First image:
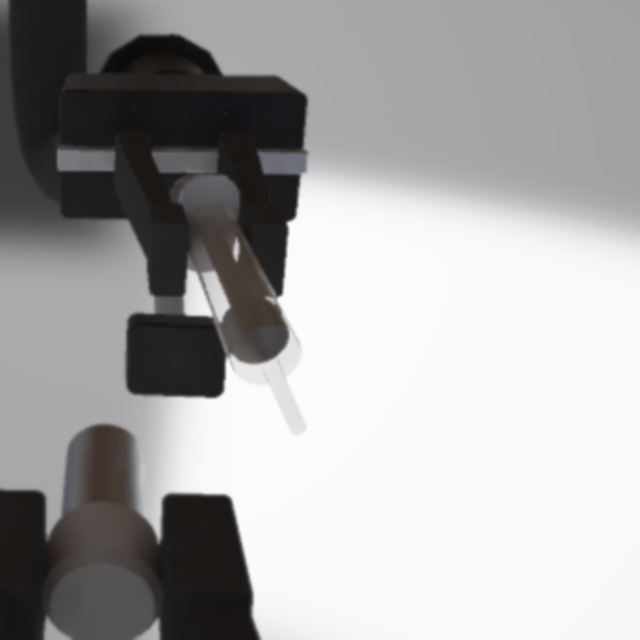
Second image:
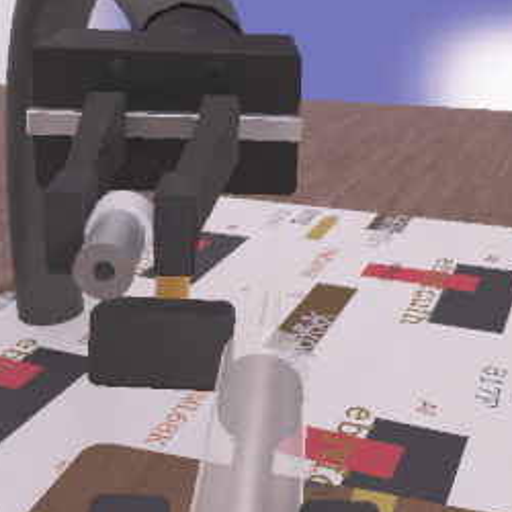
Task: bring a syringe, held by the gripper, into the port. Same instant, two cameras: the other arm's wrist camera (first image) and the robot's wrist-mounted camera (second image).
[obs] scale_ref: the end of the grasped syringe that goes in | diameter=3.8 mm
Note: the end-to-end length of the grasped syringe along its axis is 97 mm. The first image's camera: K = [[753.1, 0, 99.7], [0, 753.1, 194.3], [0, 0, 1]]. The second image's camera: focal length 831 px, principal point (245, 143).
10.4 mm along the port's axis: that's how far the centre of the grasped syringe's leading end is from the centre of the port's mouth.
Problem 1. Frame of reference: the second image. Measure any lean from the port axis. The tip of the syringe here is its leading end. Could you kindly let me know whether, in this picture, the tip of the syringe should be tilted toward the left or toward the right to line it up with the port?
The tip should be tilted toward the left.
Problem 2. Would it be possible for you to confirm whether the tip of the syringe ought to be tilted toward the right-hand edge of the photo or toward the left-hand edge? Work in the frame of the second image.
It ought to be tilted toward the left-hand edge.
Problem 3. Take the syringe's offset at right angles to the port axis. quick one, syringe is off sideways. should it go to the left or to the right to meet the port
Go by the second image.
to the left
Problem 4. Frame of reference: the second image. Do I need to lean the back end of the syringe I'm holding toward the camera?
Yes.
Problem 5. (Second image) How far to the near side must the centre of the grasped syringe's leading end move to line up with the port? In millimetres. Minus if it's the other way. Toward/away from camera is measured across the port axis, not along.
-6.3
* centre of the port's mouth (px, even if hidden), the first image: (104, 457)
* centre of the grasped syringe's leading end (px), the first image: (298, 429)
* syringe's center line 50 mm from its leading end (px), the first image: (233, 283)
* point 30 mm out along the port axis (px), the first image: (105, 365)
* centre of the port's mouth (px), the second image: (103, 271)
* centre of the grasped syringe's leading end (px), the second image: (273, 294)
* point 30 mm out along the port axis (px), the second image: (73, 343)
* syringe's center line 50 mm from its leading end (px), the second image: (249, 492)
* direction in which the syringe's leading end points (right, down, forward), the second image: [0.10, -0.39, 0.92]
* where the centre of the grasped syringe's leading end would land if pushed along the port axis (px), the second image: (272, 272)
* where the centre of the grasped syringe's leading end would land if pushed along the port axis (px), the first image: (313, 465)
